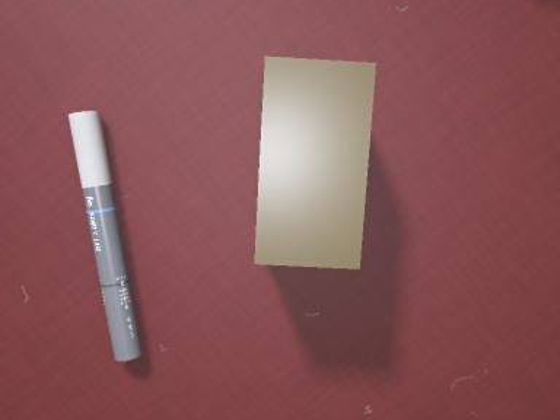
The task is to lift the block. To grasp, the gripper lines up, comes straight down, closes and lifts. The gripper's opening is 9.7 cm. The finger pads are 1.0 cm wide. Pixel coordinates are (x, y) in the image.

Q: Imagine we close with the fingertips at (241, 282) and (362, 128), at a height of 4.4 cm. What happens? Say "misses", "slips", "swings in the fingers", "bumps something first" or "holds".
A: bumps something first
